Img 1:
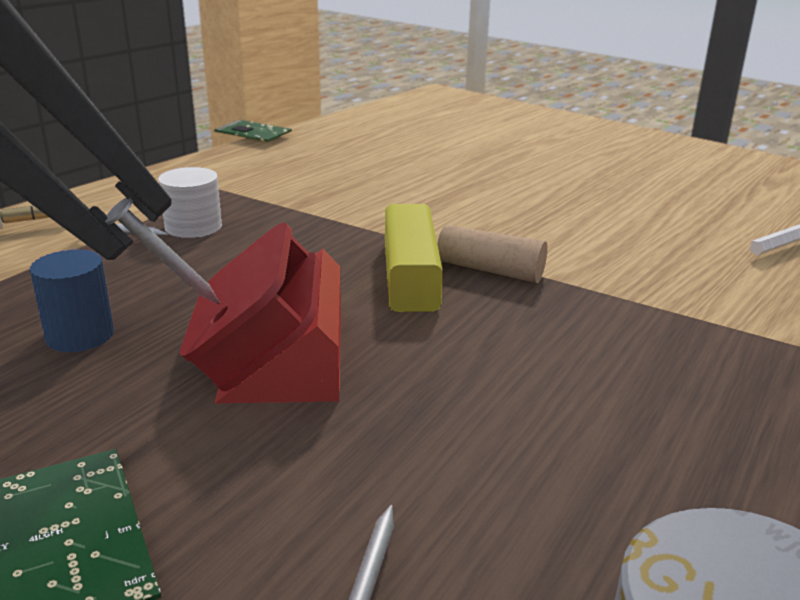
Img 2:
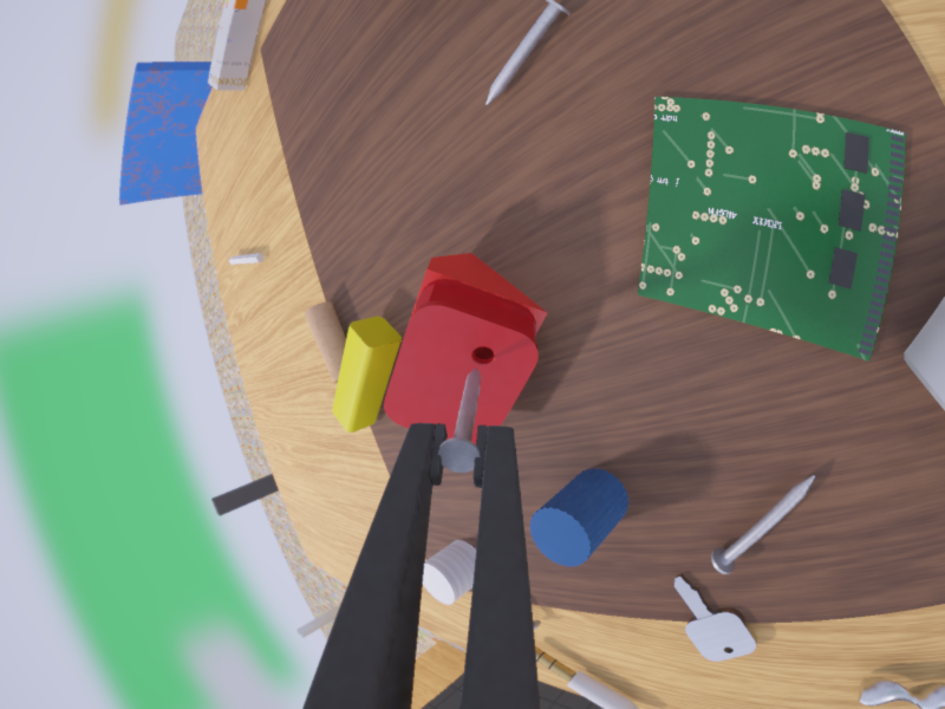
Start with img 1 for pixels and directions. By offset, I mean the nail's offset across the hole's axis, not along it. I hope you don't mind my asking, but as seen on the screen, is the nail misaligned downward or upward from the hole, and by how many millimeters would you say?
Upward, 2.4 mm

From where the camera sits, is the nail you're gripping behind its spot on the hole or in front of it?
Behind

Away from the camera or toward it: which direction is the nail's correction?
Toward the camera.

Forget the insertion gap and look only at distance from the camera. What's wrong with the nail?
Too far from the camera.

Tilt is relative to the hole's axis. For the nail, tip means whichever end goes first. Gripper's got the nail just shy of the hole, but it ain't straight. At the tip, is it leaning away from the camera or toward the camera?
Away

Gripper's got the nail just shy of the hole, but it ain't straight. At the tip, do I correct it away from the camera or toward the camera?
Toward
